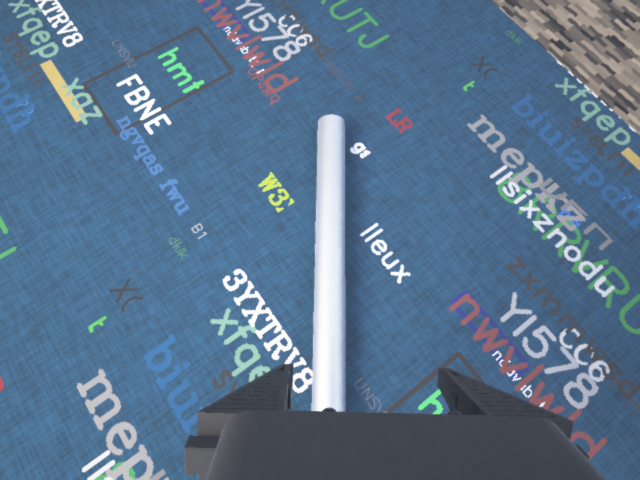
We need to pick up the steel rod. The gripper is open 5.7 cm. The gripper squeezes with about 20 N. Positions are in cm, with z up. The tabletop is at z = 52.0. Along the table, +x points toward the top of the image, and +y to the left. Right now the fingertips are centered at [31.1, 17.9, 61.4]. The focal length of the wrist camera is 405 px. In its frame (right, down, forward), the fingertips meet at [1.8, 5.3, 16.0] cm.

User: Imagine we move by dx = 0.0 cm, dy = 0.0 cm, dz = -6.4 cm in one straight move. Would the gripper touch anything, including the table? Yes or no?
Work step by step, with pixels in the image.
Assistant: Path of the gripper's tip: [365, 374] to [349, 375]
Height above the table: 9.4 cm to 3.0 cm
Nothing is in the way.
Answer: No

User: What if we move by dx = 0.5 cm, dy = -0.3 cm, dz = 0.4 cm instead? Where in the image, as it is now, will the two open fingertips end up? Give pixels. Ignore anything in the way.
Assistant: [300, 359] and [447, 363]

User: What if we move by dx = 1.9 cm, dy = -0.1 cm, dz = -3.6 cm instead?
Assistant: [298, 333] and [414, 337]

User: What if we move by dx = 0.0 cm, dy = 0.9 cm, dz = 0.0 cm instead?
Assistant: [269, 372] and [414, 376]

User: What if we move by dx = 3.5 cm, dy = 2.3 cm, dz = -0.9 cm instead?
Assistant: [243, 289] and [372, 293]

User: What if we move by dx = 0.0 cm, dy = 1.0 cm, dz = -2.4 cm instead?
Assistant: [273, 373] and [400, 376]

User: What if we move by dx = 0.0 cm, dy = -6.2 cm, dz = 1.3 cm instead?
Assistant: [460, 372] and [613, 376]

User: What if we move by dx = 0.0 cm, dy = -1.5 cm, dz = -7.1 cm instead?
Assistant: [324, 374] and [425, 377]

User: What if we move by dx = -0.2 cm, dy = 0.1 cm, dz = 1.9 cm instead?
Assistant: [288, 376] and [451, 380]
